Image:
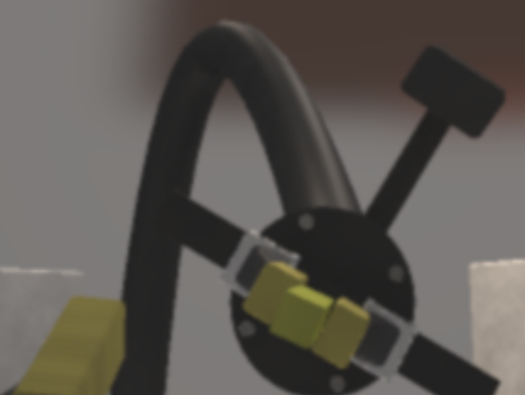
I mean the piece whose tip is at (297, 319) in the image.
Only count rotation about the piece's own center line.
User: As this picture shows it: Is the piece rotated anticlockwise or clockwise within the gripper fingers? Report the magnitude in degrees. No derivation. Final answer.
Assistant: Anticlockwise, 6°
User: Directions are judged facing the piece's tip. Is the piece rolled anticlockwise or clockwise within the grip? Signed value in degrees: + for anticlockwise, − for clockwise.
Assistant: 6
